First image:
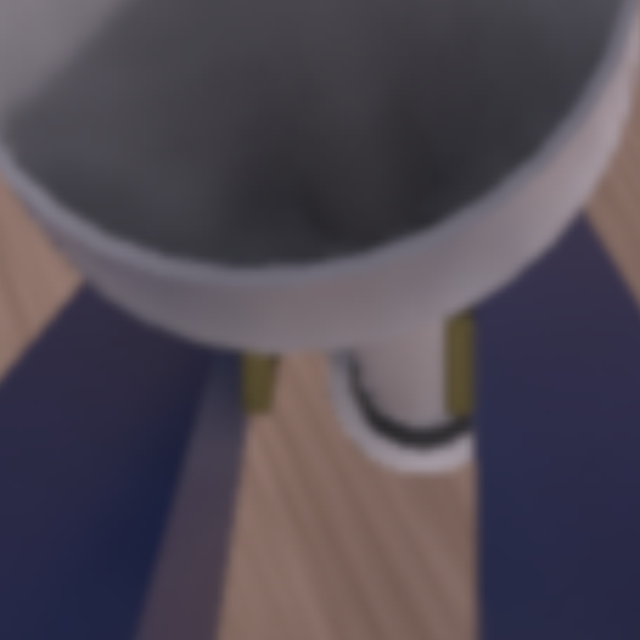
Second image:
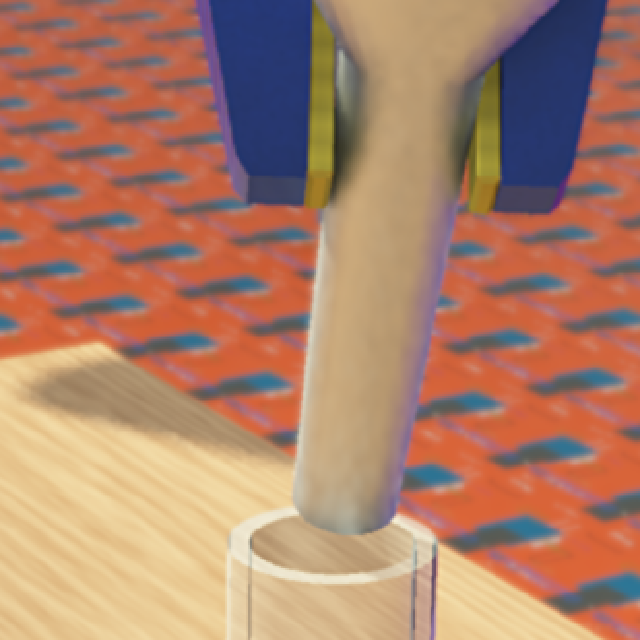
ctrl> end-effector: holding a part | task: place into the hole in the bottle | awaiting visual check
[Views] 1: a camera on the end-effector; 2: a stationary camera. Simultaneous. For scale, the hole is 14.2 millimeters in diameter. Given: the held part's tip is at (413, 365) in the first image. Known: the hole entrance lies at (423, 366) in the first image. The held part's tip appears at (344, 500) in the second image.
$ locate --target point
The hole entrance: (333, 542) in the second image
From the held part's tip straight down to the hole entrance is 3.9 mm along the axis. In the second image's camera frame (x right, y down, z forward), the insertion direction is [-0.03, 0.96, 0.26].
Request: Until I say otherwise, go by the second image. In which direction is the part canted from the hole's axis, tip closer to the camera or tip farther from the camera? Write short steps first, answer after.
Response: If it were straight, the part would be seen about 69° from end-on
It's seen about 51° from end-on
Its rear end leans 69 - 51 = 18° closer to the camera, so its tip points farther from the camera
Answer: farther

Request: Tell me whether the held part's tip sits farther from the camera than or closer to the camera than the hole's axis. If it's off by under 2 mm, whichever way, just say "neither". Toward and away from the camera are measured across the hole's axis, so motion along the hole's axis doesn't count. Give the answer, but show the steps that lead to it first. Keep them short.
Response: Tip at (344, 500), hole at (333, 542)
Gap along the axis ≈ 3.9 mm
Pushed straight in, it lands at (343, 543)
Its miss has a component of 0.8 px closer to the camera
Scale that way ≈ 4.43 px/mm
Offset = 0.8 / 4.43 = 0.2 mm
Answer: neither

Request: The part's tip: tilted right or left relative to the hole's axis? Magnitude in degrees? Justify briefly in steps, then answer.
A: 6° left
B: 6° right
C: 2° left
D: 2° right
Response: Tip at (344, 500)
30 mm back along its center line: (390, 205)
If it were straight, that would be at (352, 156)
The difference has a component of 38.1 px right
At about 12.49 px/mm, that's 38.1 / 12.49 = 3.1 mm
Its rear end leans asin(3.1 / 30) = 6° that way, so its tip points left
Answer: A

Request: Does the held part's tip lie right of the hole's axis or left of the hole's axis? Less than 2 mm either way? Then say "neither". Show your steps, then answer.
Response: Tip at (344, 500), hole at (333, 542)
Gap along the axis ≈ 3.9 mm
Pushed straight in, it lands at (343, 543)
Its miss has a component of 10.5 px right
Scale that way ≈ 11.82 px/mm
Offset = 10.5 / 11.82 = 0.9 mm
Answer: neither

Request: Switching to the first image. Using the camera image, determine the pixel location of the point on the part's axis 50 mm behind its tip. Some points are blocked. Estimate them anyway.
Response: (350, 137)

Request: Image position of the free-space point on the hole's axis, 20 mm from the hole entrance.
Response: (424, 375)

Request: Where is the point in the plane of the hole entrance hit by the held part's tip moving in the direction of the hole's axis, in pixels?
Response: (414, 363)

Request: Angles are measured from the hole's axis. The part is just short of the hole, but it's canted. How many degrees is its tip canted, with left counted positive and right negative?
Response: -5°

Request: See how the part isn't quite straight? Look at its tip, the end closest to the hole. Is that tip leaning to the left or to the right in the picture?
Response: Right
